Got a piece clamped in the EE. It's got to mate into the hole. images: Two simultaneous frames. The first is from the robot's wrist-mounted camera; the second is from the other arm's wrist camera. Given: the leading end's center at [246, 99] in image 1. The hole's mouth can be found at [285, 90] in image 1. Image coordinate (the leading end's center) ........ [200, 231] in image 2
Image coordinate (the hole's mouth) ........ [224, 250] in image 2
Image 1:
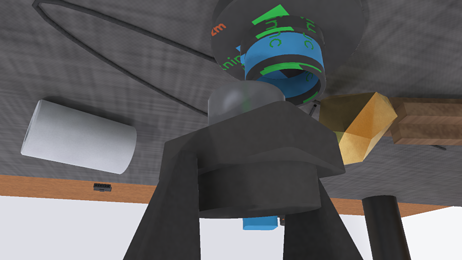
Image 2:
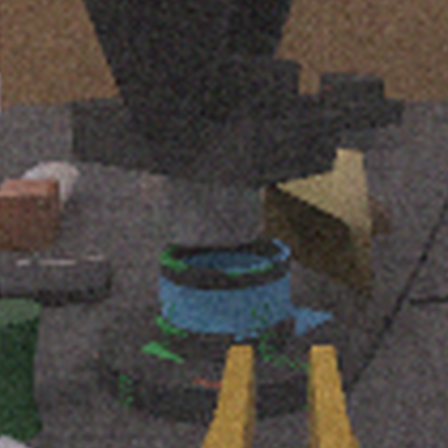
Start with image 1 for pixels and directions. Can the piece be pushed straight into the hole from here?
Not yet. Tilt the piece's rear end 4° towards the camera, pivoting on its leading end. Move the piece 16.7 mm right and 12.4 mm away from the camera. Then guide it straight in.
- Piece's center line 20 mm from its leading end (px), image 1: [248, 146]
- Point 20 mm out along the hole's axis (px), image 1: [289, 129]
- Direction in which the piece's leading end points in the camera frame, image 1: [-0.02, -0.92, 0.38]
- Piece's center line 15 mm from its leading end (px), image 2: [202, 173]
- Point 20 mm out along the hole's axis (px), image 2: [222, 179]
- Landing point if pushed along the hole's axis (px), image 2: [201, 273]
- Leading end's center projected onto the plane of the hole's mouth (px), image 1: [245, 77]
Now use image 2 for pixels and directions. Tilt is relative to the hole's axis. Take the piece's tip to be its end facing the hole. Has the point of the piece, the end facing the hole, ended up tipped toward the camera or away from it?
Toward the camera
